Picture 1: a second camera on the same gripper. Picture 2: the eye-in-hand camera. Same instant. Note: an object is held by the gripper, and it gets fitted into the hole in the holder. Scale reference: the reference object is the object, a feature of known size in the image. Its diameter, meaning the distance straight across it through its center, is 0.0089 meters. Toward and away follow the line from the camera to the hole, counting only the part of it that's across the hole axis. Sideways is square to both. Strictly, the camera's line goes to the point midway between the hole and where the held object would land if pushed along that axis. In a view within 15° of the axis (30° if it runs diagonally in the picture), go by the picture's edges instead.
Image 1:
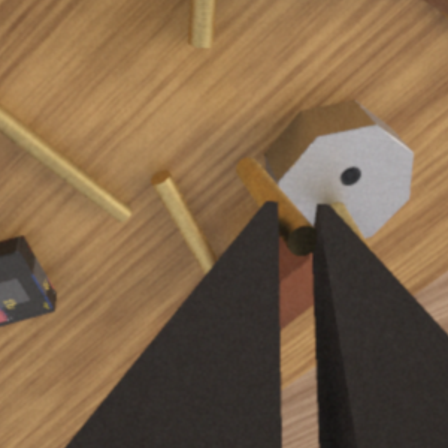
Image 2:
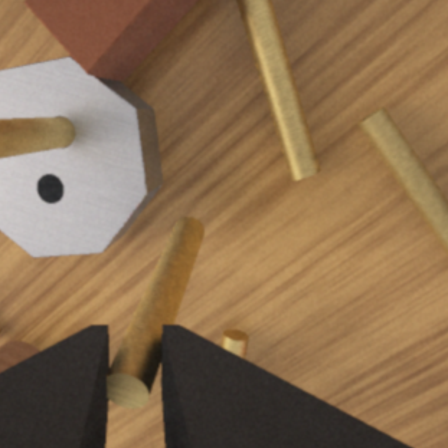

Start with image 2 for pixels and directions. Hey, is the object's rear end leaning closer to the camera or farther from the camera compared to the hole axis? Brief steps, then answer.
Leading end at (189, 230)
50 mm back along its center line: (144, 343)
If it were straight, that would be at (146, 287)
The difference has a component of 34.5 px farther from the camera
At about 4.62 px/mm, that's 34.5 / 4.62 = 7.5 mm
Its rear end leans asin(7.5 / 50) = 9° that way, so its leading end points closer to the camera
So: Farther
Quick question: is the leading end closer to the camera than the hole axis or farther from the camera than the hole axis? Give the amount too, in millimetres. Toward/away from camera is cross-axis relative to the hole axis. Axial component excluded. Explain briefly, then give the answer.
Image 2: leading end at (189, 230), hole at (50, 188)
Image 1: leading end at (247, 168), hole at (350, 176)
Let g be the gap along the axis, d the offset away from image 2's camera, and s the offset downward in image 2
s ≈ 31.5 mm
In image 2 it looks -32.7 mm out along the axis: 0.44 g + 0.87 d - 0.2 s = -32.7
In image 1 it looks -23.4 mm out along the axis: 0.65 g + 0.05 d - 0.75 s = -23.4
Solving: g = 2.8 mm, d = -31.8 mm
So: 31.8 mm closer
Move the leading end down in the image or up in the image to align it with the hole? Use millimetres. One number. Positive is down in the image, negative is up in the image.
-31.5
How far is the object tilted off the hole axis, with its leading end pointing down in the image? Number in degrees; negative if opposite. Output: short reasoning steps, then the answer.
Leading end at (189, 230)
50 mm back along its center line: (144, 343)
If it were straight, that would be at (146, 287)
The difference has a component of 51.9 px down in the image
At about 4.93 px/mm, that's 51.9 / 4.93 = 10.5 mm
Its rear end leans asin(10.5 / 50) = 12° that way, so its leading end points up in the image
So: -12
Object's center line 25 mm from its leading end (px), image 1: (265, 191)
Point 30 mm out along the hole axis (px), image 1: (381, 222)
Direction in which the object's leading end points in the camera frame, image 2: [0.27, -0.53, 0.80]
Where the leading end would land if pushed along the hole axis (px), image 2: (190, 228)
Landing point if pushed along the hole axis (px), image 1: (246, 165)
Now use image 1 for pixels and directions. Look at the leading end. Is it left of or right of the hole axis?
Left
